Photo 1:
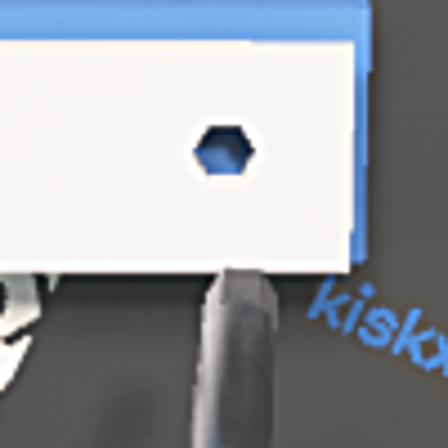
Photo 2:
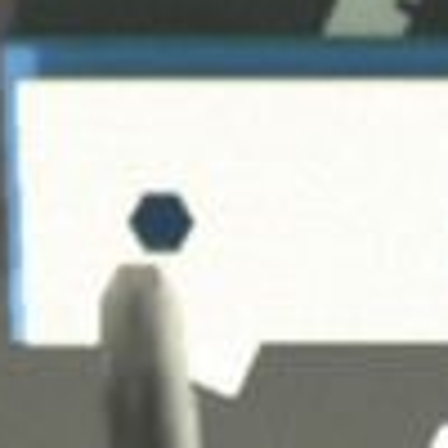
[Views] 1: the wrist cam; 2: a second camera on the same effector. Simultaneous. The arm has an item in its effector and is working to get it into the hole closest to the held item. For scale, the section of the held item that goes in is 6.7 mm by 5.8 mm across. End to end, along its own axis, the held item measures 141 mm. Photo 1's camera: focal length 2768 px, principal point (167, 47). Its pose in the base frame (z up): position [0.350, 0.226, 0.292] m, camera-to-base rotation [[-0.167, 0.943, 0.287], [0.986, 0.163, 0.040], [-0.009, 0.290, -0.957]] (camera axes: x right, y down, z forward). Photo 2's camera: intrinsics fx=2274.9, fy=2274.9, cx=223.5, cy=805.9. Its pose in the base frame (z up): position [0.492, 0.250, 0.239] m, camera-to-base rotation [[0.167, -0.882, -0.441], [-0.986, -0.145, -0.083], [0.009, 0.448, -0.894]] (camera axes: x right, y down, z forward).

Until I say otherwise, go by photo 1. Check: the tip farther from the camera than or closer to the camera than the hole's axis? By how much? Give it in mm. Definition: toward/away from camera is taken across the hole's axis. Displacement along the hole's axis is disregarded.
1.8 mm farther
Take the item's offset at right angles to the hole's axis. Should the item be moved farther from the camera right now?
No
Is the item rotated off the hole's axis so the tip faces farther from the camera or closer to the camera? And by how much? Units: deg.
1.0 degrees farther
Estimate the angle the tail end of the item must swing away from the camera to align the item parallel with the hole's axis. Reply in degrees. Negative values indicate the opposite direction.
+1.0
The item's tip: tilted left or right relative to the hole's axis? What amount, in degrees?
2.5 degrees right
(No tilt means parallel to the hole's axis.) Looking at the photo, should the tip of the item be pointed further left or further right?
It should be pointed further left.
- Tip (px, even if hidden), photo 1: (242, 295)
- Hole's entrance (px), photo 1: (224, 153)
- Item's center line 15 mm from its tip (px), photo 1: (237, 357)
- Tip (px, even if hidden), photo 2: (139, 295)
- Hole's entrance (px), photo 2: (161, 223)
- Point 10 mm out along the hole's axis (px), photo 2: (159, 246)
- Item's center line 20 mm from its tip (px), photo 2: (144, 365)
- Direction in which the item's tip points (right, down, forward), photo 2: [-0.05, -0.46, 0.89]
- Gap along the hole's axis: 35.5 mm
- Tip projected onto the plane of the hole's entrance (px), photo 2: (147, 204)
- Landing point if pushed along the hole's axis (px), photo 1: (236, 169)
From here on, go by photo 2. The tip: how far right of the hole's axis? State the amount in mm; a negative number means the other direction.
-1.3
